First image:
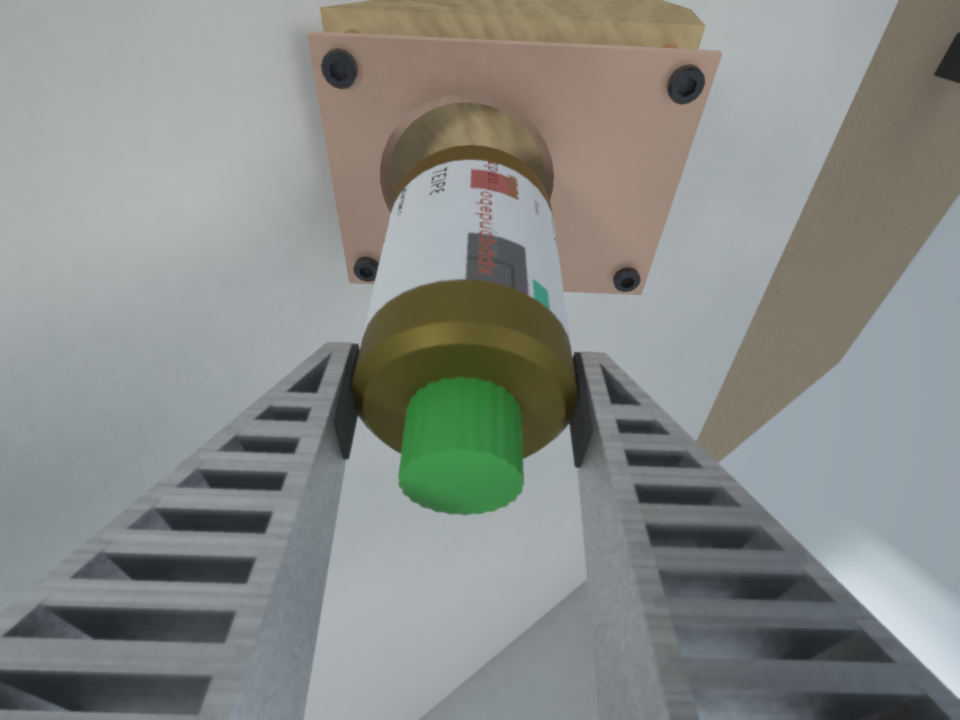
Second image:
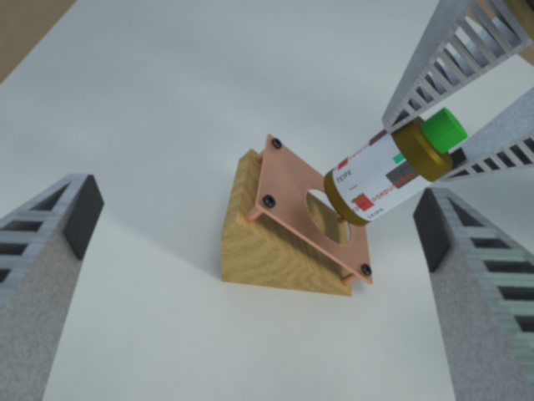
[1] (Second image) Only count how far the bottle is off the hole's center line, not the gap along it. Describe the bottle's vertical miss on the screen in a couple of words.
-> Too far up
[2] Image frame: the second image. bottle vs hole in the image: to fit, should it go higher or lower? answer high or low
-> low
